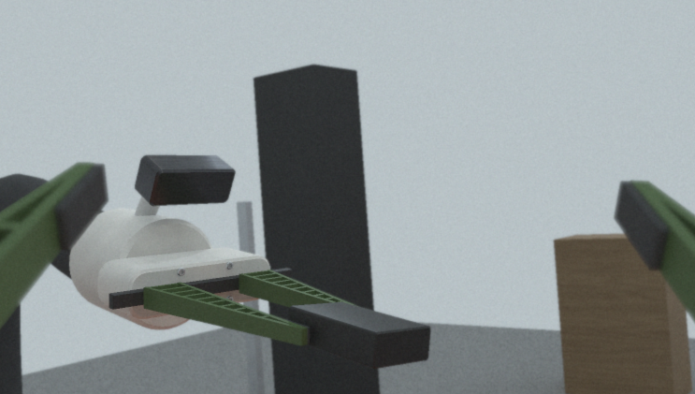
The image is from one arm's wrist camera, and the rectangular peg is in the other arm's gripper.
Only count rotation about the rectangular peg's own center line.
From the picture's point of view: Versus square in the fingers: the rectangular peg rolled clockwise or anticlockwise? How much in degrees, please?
5 deg clockwise
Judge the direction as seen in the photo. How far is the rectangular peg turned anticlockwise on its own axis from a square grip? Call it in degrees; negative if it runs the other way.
-5
